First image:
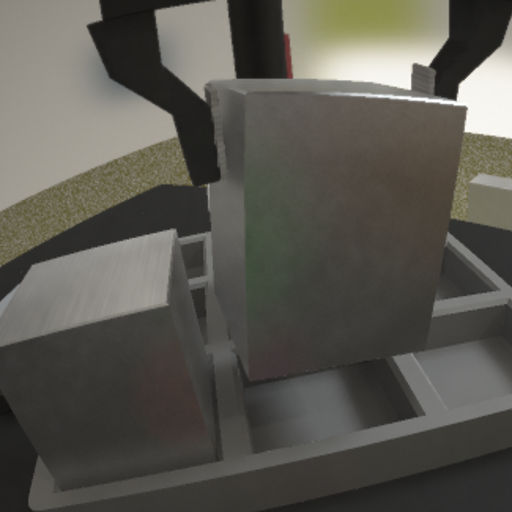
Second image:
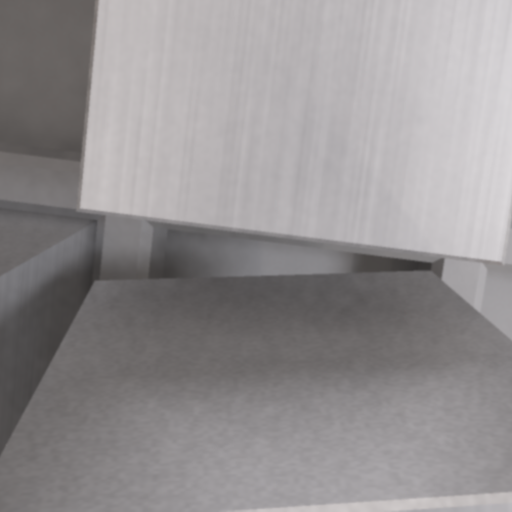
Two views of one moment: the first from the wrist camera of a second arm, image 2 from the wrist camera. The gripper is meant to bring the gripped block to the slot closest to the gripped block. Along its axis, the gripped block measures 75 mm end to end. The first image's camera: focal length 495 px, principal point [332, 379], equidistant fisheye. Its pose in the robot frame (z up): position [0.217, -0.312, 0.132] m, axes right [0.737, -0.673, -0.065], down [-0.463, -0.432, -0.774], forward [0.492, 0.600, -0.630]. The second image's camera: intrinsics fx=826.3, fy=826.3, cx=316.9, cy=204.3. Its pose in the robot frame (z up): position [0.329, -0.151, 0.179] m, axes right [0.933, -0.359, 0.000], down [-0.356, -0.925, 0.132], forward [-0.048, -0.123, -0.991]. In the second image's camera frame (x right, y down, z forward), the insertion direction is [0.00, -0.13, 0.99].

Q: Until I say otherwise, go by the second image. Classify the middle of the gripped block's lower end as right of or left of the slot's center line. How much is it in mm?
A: 0.0 mm

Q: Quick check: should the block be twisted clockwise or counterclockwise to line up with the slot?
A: clockwise

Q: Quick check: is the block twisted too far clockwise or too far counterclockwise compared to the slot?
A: counterclockwise

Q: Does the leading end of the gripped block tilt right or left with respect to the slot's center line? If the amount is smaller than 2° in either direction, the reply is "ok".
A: left

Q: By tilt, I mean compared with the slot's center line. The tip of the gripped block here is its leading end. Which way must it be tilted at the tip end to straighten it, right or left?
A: right
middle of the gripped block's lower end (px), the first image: [311, 319]
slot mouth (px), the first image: [317, 379]
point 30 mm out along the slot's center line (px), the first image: [309, 307]
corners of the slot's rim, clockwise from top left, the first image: [235, 351], [368, 325], [418, 412], [251, 450]
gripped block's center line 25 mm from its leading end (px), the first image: [314, 249]
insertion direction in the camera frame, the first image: [0.07, 0.77, 0.63]
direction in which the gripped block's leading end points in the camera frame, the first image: [-0.07, 0.79, 0.61]
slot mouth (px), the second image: [275, 382]
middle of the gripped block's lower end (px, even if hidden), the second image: [268, 432]
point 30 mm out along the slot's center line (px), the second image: [266, 446]
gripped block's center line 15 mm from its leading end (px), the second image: [275, 474]
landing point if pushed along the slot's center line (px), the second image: [275, 381]
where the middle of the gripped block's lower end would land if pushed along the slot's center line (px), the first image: [317, 378]

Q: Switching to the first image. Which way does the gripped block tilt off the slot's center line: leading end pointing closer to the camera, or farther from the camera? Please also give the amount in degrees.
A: 1° closer
